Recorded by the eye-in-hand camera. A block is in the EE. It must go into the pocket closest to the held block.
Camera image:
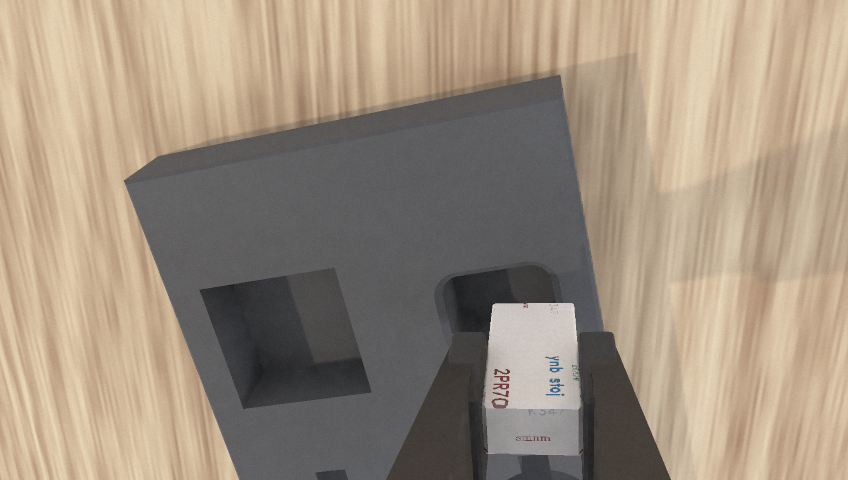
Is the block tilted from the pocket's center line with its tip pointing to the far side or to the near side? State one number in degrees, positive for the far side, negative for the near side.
0
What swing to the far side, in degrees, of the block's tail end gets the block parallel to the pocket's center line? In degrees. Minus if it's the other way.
0
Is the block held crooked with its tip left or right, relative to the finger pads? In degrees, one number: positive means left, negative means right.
0
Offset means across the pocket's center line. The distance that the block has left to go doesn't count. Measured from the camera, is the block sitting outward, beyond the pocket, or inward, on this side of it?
Inward
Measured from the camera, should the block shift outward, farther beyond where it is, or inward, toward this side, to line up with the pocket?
Outward
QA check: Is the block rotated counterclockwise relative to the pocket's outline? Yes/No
No
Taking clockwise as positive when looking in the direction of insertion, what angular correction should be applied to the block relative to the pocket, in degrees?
-9°
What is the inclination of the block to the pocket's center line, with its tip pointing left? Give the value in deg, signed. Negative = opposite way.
0
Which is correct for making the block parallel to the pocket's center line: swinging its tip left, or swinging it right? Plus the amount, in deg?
0°
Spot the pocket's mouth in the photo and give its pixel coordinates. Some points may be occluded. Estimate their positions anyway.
x=500, y=310
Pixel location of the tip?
x=533, y=324
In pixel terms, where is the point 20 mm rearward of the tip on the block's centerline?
x=532, y=385
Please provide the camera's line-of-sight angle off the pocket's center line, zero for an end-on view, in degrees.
28°
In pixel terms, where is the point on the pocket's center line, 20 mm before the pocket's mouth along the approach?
x=494, y=367
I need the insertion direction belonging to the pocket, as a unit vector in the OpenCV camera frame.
[0.13, -0.39, 0.91]
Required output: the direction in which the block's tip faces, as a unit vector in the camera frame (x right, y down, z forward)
[0.13, -0.40, 0.91]
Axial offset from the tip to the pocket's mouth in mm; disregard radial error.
6 mm
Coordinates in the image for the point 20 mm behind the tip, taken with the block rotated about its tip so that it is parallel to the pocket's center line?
x=532, y=385
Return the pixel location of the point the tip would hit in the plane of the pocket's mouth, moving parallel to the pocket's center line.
x=533, y=307
